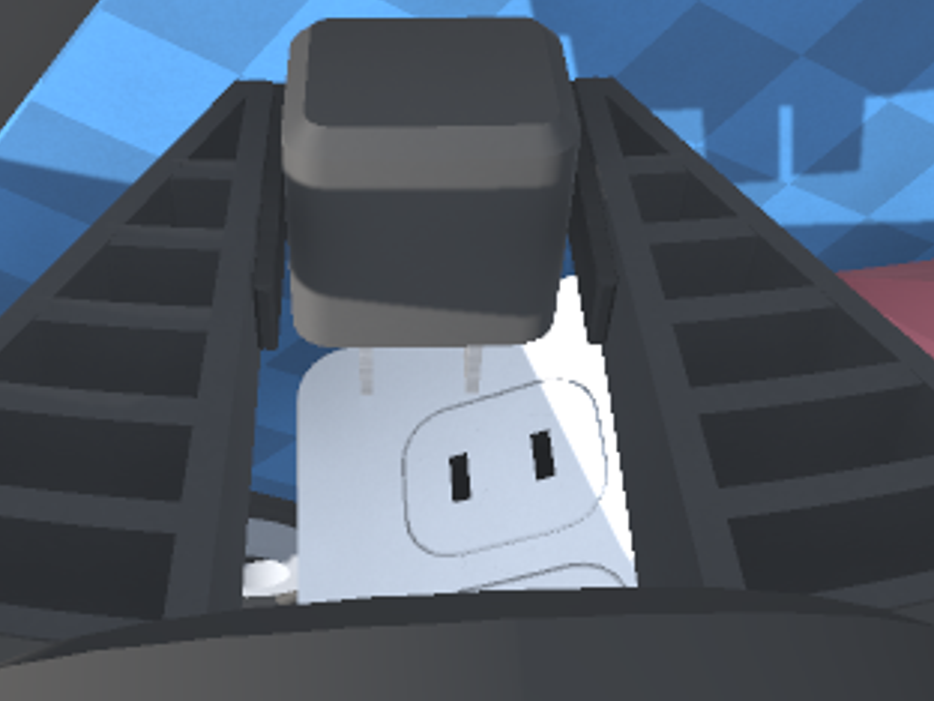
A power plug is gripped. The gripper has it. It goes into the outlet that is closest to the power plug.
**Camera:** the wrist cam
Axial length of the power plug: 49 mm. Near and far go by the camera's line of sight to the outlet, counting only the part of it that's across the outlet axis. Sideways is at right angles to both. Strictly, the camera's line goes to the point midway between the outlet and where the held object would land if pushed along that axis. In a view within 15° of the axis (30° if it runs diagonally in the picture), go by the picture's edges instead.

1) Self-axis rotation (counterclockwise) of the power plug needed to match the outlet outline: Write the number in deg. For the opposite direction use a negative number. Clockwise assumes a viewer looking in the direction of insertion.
0
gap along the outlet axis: 31 mm
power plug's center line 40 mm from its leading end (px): x=427, y=141
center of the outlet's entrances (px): x=501, y=466
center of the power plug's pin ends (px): x=418, y=377
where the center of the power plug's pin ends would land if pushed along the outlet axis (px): x=516, y=460
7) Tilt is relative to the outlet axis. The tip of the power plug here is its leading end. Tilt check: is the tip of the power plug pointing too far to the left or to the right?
left
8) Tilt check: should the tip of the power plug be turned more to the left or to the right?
right
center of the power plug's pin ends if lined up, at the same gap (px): x=401, y=385
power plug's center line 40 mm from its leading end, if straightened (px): x=241, y=215
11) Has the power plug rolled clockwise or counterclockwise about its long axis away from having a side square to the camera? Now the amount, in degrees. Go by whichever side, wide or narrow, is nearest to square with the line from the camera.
counterclockwise, 3°
